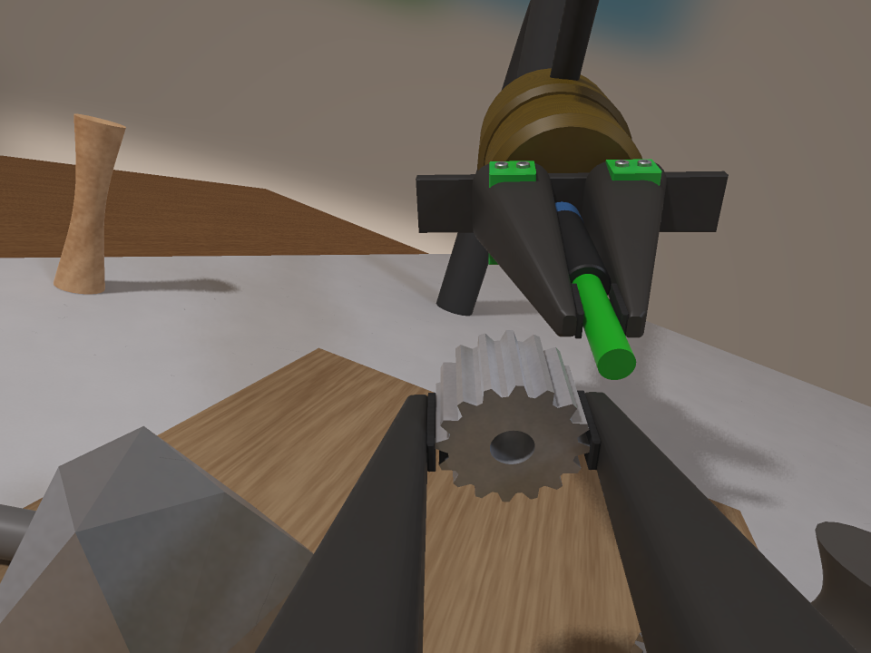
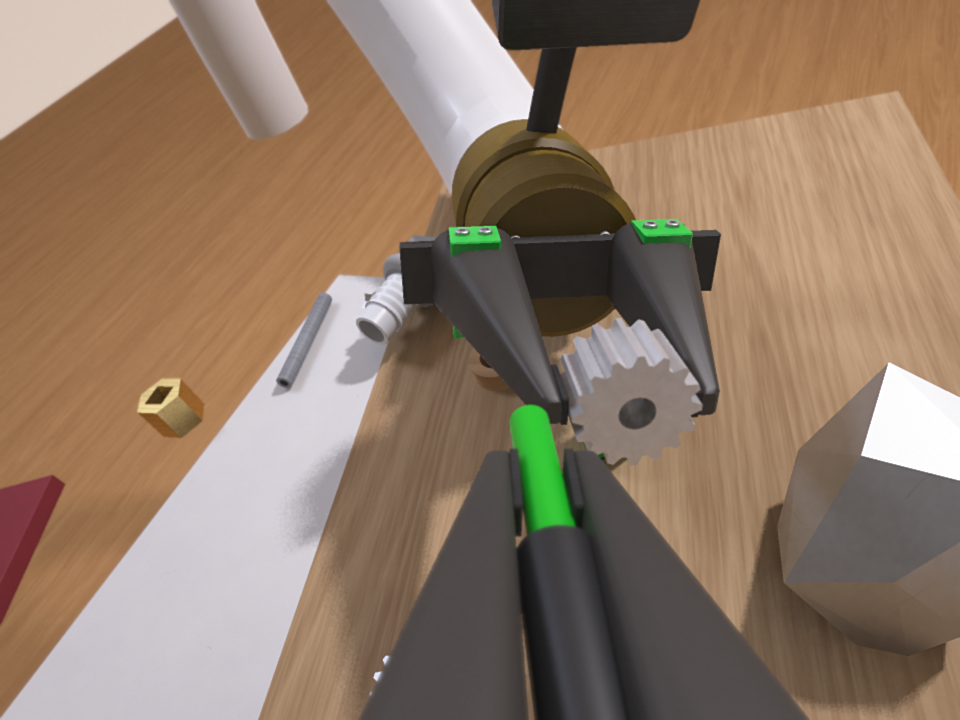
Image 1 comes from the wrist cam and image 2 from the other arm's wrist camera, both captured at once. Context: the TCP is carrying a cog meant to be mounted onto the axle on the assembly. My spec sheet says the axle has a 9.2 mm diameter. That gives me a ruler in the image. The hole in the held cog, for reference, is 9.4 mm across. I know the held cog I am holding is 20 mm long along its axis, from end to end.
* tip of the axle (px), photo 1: (616, 364)
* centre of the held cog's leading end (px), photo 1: (503, 387)
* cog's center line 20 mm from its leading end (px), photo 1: (512, 446)
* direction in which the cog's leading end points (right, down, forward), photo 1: [0.01, -0.52, 0.85]
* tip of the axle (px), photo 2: (528, 421)
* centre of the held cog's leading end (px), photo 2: (637, 413)
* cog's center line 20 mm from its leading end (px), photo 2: (616, 372)
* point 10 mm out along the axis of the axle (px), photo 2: (524, 397)
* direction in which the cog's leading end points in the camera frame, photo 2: [0.08, 0.49, -0.87]
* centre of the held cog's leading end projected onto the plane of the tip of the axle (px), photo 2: (643, 426)
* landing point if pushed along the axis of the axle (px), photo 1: (502, 374)
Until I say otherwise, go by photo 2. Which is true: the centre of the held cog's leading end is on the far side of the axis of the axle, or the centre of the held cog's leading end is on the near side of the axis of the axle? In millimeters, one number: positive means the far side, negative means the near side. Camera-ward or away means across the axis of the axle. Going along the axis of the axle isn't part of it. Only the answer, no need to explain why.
11.5
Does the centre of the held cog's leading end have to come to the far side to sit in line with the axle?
no
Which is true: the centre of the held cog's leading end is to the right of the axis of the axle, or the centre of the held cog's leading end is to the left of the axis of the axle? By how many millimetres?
right, 24.9 mm
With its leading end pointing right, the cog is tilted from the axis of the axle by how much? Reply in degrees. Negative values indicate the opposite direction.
2
